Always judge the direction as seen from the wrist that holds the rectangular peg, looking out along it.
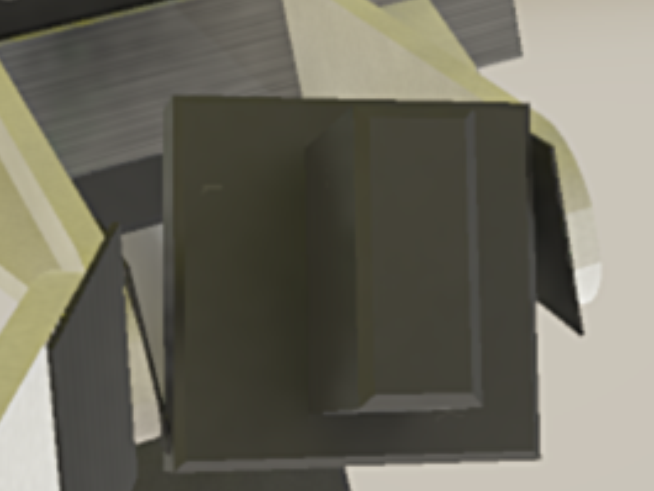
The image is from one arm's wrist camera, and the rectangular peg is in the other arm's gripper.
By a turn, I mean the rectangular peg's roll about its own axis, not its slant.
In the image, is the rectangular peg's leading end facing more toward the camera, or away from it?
toward

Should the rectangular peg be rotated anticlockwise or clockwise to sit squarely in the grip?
clockwise
